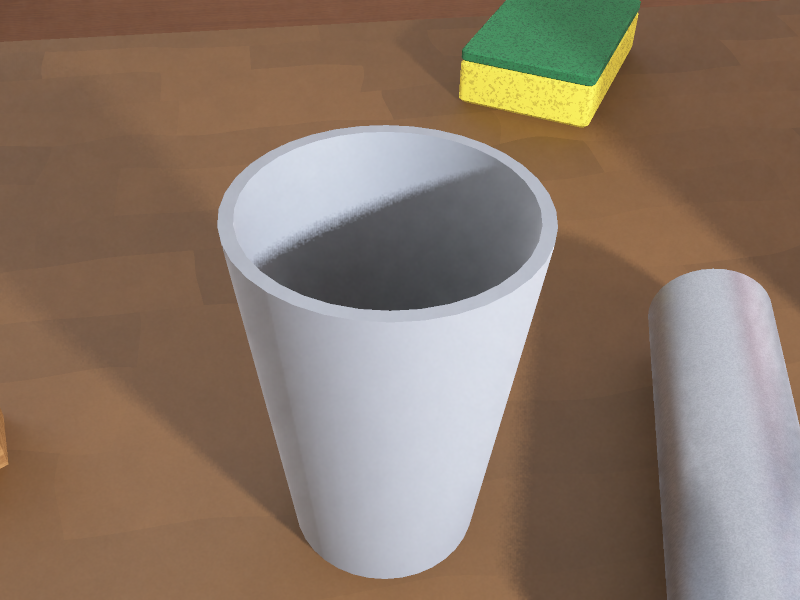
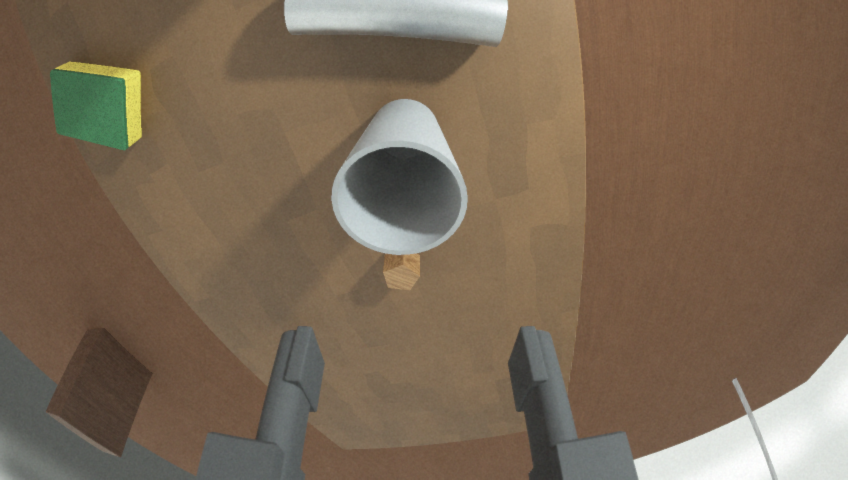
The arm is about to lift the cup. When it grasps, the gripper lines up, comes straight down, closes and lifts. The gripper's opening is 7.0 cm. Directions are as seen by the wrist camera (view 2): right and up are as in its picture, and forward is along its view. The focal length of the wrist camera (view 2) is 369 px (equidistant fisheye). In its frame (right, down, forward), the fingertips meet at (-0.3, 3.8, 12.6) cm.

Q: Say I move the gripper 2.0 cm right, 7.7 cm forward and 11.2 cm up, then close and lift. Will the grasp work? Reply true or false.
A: false

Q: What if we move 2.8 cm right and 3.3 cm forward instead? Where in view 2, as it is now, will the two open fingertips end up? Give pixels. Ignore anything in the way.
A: (401, 327) and (554, 323)

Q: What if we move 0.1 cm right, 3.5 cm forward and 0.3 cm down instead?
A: (343, 330) and (497, 329)

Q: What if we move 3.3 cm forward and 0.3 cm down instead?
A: (339, 332) and (495, 332)

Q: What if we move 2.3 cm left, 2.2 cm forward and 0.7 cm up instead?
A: (282, 313) and (447, 317)

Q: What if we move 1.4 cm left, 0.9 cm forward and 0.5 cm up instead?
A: (290, 325) and (472, 328)

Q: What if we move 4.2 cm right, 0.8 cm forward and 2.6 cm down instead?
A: (435, 405) and (600, 392)

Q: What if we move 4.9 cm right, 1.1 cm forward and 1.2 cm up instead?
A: (454, 309) and (619, 302)

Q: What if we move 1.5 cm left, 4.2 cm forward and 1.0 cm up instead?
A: (313, 299) and (461, 301)
